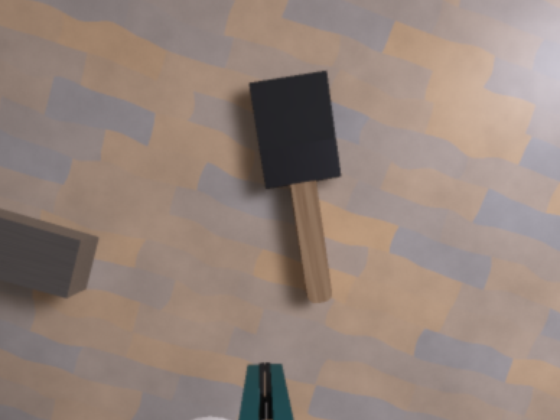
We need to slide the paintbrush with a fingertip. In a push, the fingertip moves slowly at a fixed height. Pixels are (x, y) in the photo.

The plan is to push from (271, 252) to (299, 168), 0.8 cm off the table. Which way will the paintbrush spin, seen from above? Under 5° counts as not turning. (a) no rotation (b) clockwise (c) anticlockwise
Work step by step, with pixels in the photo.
In the photo, it goes mostly up.
The center of mass is at (300, 171).
The push's line passes through the center of mass.
Pushing up, through the center of mass, slides it with almost no turn.
Answer: a
